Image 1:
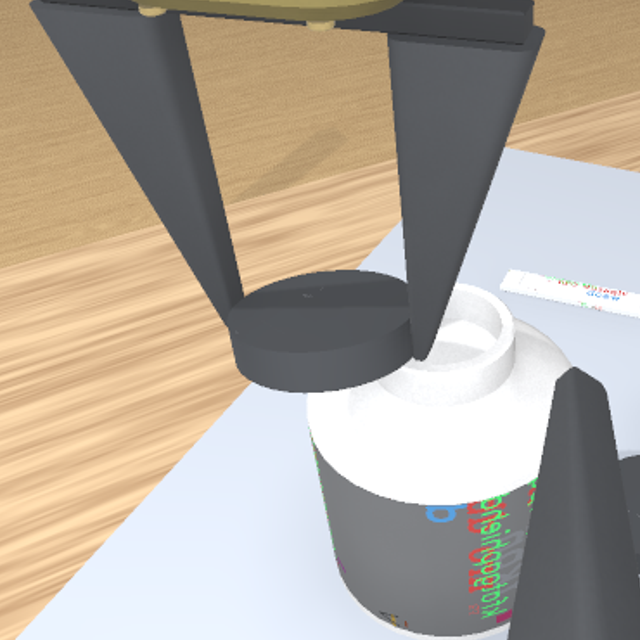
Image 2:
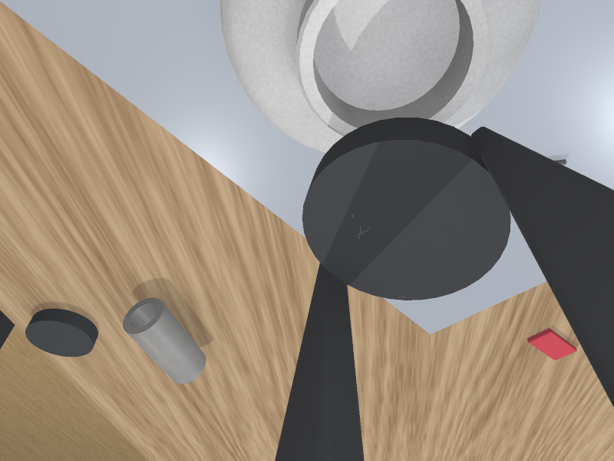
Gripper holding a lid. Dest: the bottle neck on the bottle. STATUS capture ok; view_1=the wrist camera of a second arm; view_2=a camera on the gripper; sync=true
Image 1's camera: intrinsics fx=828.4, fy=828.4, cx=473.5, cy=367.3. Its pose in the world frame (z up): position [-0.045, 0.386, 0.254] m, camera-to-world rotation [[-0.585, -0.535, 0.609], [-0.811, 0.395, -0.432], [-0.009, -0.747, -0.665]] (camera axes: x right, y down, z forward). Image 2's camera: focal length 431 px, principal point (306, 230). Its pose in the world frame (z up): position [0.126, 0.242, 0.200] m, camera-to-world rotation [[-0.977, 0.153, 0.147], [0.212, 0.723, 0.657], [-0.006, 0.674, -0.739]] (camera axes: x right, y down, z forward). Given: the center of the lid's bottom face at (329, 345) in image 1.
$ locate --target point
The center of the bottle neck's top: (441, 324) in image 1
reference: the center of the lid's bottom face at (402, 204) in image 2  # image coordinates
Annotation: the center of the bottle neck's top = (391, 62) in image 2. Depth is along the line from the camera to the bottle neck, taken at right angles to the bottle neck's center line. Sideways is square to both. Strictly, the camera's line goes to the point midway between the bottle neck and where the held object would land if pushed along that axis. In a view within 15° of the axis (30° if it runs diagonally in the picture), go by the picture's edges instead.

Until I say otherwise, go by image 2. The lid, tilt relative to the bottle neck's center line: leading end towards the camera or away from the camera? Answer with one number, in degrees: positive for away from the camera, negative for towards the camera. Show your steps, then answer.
Leading end at (402, 204)
10 mm back along its center line: (400, 227)
If it were straight, that would be at (408, 229)
The difference has a component of 3.5 px towards the camera
At about 2.92 px/mm, that's 3.5 / 2.92 = 1.2 mm
Its tail end leans asin(1.2 / 10) = 7° that way, so its leading end points away from the camera
=> +7
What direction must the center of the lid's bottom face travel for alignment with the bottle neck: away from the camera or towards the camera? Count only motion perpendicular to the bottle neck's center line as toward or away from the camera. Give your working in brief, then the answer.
Image 2: leading end at (402, 204), bottle neck at (391, 62)
Image 1: leading end at (329, 345), bottle neck at (441, 324)
Let g be the gap along the axis, d the offset away from image 2's camera, and s the offset to the right in image 2
s ≈ -7.0 mm
In image 2 it looks 34.4 mm out along the axis: 0.39 g + 0.92 d + 0.08 s = 34.4
In image 1 it looks -4.4 mm out along the axis: 0.78 g - 0.42 d - 0.46 s = -4.4
Solving: g = 8.7 mm, d = 34.3 mm
=> towards
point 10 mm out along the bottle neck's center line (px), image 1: (439, 296)
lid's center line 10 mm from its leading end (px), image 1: (324, 312)
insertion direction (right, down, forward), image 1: [0.01, 0.75, 0.66]
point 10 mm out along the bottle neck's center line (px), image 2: (398, 80)
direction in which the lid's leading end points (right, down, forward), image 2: [0.21, -0.62, 0.75]
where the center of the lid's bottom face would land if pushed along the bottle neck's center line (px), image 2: (397, 185)
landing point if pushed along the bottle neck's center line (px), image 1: (333, 369)
